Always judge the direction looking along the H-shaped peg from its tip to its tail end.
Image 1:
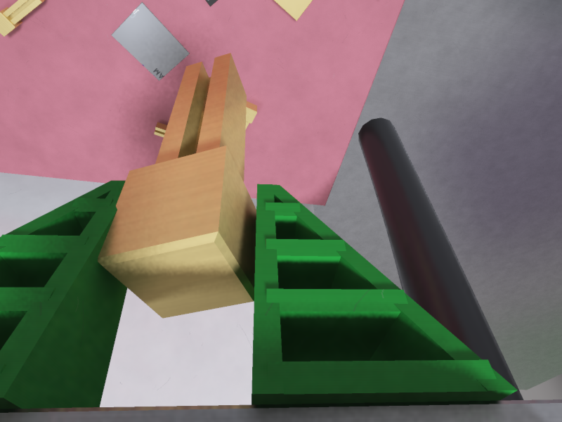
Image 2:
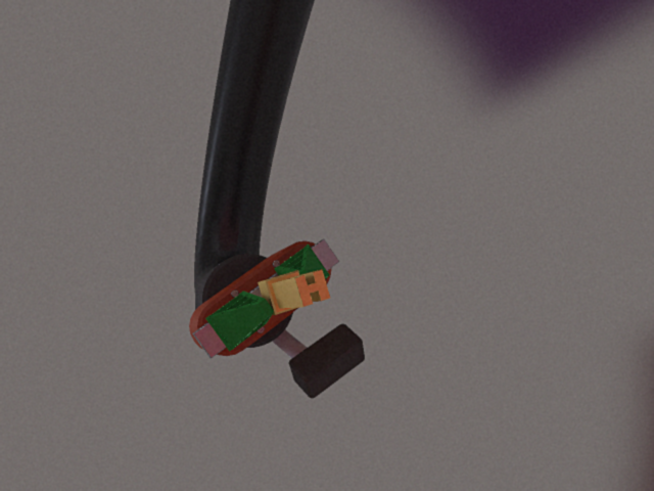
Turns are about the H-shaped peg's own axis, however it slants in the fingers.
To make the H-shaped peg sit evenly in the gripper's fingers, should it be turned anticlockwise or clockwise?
Anticlockwise
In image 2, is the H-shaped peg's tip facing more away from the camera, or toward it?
Toward
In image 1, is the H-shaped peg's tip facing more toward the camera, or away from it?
Away
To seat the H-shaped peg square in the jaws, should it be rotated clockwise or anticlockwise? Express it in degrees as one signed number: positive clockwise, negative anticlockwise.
-19
